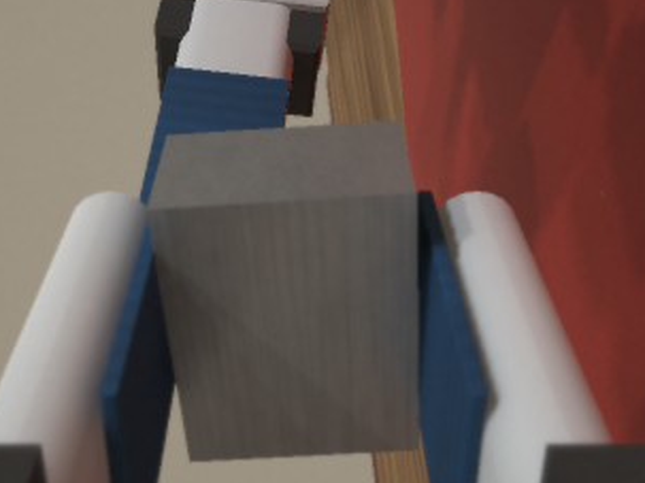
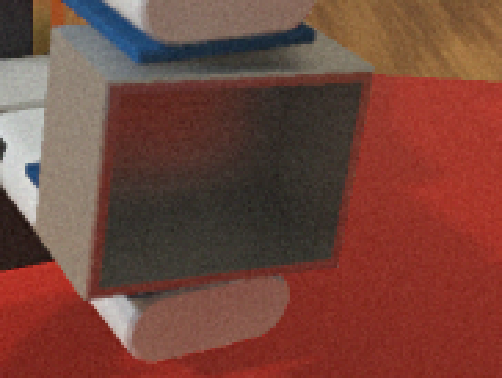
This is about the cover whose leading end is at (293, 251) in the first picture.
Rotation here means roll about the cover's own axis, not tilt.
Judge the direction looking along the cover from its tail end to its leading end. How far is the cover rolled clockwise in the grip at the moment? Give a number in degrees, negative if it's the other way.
-4.1
